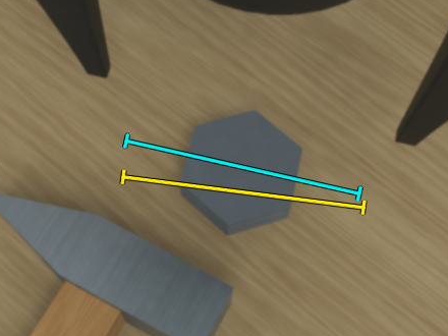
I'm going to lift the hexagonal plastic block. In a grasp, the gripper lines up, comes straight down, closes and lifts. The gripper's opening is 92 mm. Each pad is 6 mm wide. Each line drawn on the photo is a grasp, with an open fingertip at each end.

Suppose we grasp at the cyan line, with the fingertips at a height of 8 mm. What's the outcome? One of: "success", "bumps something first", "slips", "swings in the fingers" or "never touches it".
success
